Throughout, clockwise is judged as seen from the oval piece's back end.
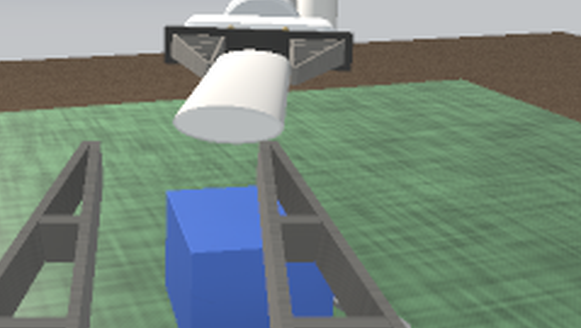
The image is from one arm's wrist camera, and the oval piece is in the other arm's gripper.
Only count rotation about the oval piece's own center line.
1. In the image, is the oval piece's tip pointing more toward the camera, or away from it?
toward

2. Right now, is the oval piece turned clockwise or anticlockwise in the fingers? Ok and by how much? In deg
0°
